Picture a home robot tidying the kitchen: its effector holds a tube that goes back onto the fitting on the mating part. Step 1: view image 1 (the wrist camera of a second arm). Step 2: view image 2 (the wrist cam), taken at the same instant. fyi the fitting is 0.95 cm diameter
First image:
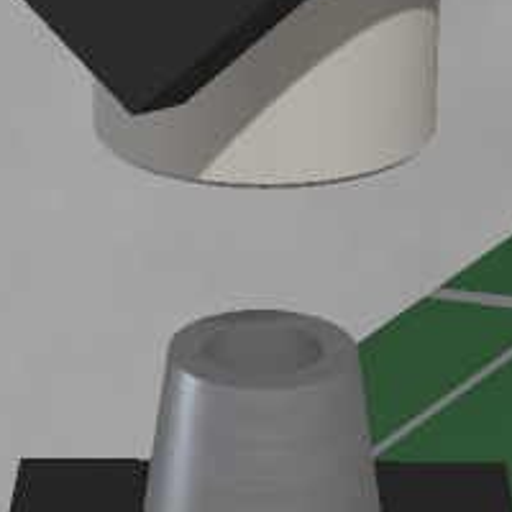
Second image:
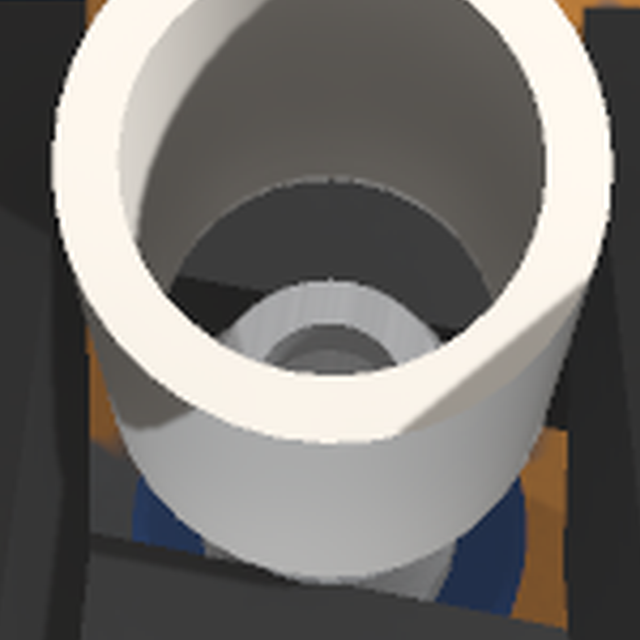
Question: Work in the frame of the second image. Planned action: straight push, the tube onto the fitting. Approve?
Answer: Yes. It's lined up and straight, so push it straight on.
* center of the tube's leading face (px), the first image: (264, 128)
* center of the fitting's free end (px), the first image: (262, 348)
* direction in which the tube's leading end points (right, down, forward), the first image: [0.01, 0.93, 0.37]
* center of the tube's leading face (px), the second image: (328, 350)
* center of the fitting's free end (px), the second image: (329, 400)
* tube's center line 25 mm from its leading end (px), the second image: (331, 171)
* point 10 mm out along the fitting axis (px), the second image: (329, 345)
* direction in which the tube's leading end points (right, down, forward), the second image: [0.03, 0.35, 0.94]
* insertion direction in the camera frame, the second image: [0.04, 0.35, 0.94]
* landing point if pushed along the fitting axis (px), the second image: (329, 399)
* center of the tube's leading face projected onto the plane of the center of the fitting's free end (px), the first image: (262, 348)
